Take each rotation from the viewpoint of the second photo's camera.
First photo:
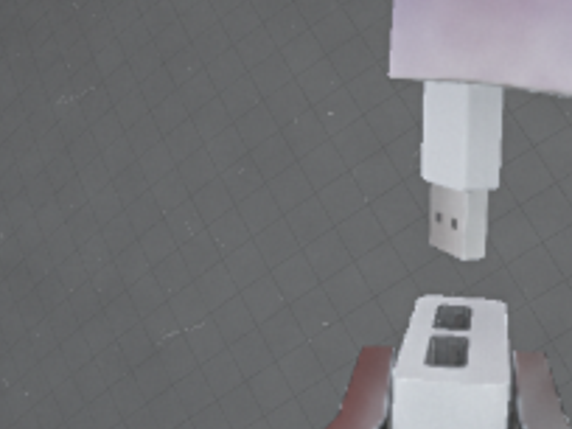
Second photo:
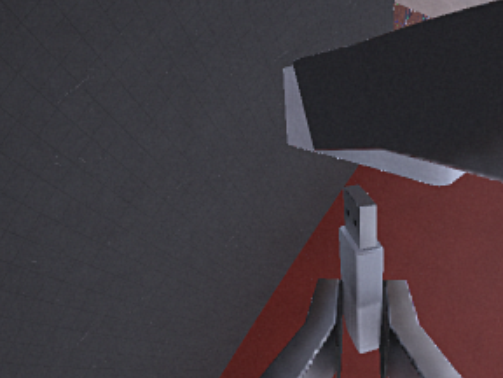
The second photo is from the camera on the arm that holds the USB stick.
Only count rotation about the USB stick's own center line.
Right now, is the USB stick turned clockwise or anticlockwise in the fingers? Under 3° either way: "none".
Anticlockwise

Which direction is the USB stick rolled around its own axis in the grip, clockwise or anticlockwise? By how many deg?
20.5° anticlockwise
